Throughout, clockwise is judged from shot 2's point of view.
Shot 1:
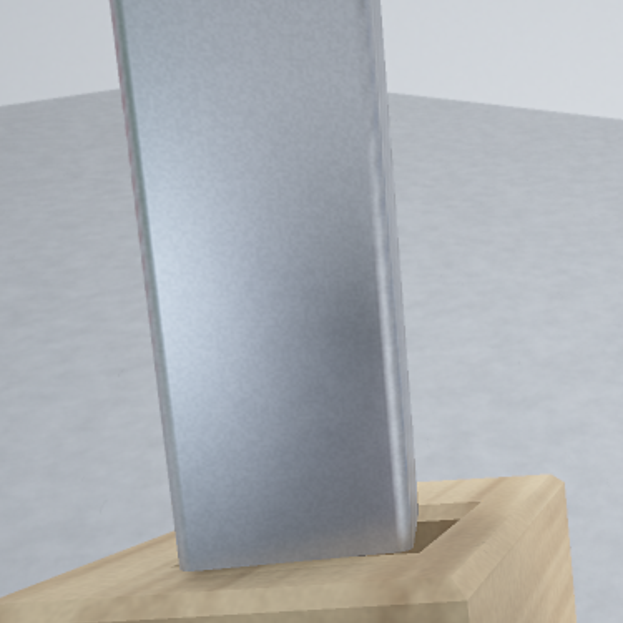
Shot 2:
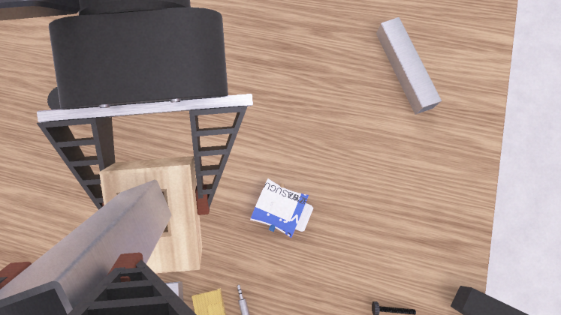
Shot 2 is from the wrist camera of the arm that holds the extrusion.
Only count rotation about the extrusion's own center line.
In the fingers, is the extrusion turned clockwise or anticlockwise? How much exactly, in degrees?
anticlockwise, 16 deg
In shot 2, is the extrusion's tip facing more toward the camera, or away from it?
away
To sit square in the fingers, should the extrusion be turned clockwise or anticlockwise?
clockwise
